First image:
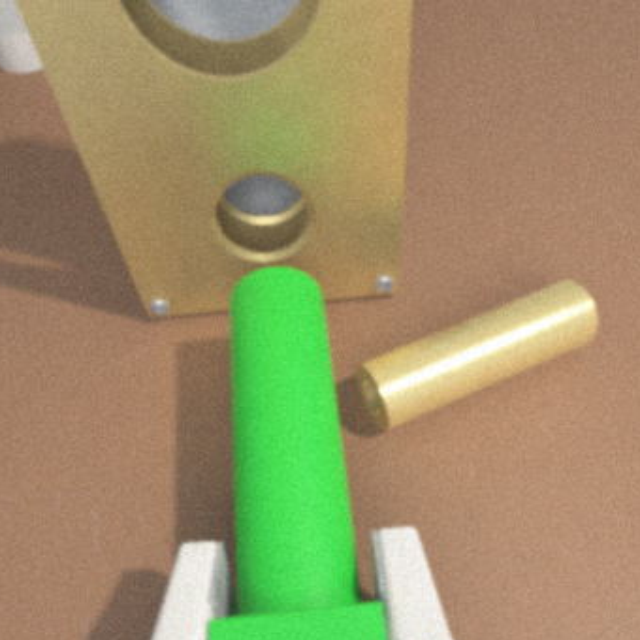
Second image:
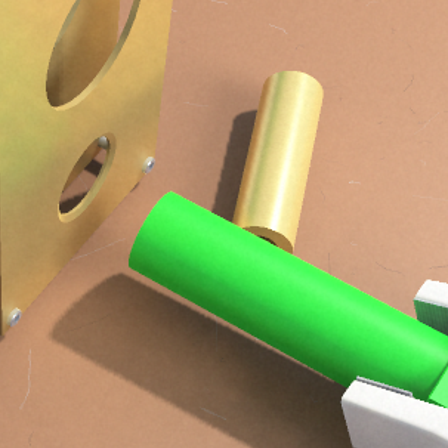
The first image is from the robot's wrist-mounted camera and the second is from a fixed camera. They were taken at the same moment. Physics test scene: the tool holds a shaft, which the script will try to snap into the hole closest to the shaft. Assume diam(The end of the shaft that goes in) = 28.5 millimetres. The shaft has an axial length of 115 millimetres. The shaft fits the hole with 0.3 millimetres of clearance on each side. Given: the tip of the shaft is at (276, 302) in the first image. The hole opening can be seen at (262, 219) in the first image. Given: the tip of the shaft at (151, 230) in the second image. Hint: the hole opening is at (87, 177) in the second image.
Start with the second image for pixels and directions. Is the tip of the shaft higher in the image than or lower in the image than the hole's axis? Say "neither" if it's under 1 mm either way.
lower
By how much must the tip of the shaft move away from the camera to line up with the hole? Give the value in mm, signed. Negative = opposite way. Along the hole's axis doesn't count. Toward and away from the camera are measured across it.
-11.4
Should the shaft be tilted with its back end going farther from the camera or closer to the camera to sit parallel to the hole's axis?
closer
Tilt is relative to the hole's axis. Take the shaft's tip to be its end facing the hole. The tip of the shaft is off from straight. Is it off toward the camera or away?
toward
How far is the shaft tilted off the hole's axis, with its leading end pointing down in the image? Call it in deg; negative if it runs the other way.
1
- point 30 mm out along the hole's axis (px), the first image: (262, 286)
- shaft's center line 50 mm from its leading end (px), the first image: (287, 439)
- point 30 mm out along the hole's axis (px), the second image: (165, 220)
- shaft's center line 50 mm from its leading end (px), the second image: (287, 303)
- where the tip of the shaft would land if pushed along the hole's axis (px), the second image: (90, 196)
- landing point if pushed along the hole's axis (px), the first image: (275, 249)
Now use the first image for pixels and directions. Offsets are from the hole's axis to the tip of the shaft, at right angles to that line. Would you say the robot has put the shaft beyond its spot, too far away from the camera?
Yes
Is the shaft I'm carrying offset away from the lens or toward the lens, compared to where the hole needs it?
It's offset away from the lens.
